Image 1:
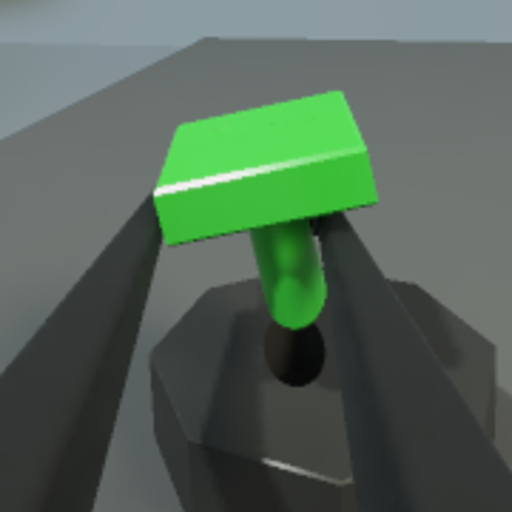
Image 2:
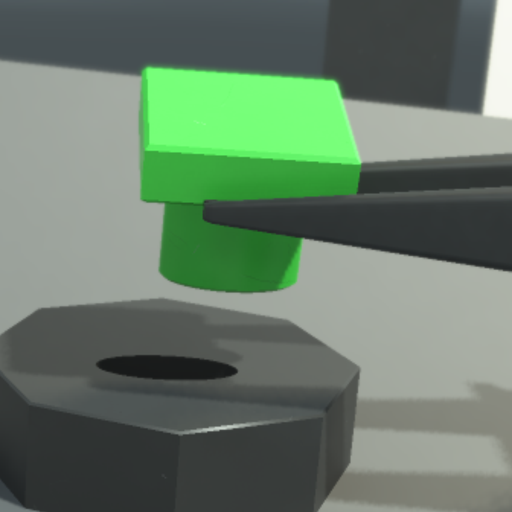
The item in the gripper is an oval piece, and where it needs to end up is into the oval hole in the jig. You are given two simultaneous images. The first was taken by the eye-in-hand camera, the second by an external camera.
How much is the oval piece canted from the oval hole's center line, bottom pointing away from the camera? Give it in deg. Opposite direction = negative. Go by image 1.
+1
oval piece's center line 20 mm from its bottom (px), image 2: (236, 199)
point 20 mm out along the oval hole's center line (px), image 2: (172, 284)
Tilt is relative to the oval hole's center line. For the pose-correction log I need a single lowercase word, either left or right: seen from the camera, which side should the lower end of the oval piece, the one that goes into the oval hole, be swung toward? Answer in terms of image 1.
left
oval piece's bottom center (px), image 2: (227, 279)
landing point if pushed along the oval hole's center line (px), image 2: (220, 369)
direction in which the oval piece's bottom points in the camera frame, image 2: [-0.09, 0.86, 0.50]
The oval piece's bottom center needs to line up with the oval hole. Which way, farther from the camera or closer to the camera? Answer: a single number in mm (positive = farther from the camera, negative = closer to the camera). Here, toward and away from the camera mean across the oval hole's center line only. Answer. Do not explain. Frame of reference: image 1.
+12
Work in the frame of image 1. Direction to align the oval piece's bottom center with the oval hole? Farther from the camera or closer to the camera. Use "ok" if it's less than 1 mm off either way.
farther
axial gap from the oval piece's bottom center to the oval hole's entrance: 22 mm
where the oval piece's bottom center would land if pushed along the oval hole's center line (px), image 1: (298, 376)
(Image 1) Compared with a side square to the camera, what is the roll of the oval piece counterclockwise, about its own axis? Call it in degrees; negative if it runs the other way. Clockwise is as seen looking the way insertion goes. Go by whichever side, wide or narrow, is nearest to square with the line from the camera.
-4
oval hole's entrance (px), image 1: (294, 346)
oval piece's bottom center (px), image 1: (296, 294)
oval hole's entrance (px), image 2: (167, 367)
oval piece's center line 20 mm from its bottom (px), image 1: (277, 217)
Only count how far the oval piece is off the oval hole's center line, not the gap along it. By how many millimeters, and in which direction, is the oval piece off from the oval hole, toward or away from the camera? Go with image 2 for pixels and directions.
2 mm away from the camera
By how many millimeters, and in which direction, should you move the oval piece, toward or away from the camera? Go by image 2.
2 mm toward the camera
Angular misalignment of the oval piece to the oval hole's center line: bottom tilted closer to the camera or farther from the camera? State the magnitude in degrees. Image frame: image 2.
11° farther
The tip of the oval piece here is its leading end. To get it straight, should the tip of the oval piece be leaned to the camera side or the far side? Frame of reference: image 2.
Lean it 11° to the camera side.
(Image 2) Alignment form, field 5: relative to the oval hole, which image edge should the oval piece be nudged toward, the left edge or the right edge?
Left edge
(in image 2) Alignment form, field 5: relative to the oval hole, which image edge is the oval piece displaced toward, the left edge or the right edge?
Right edge
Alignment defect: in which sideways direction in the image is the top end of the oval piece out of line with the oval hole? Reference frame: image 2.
Right
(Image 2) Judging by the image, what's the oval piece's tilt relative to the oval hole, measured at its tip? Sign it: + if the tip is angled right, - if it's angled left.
-2°
